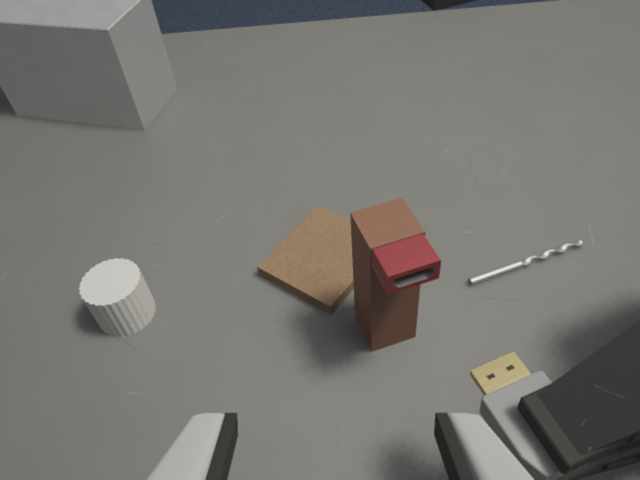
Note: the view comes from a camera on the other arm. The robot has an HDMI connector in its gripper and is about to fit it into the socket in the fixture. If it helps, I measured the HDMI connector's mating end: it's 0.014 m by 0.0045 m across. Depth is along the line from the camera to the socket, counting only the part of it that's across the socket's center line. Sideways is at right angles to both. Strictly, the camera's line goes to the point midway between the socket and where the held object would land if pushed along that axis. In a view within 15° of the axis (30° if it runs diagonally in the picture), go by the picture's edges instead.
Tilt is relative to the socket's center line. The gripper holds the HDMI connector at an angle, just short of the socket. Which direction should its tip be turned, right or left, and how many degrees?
Right, 3 degrees
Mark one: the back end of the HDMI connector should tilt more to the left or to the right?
left
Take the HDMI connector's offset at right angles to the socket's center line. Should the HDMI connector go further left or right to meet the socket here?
left
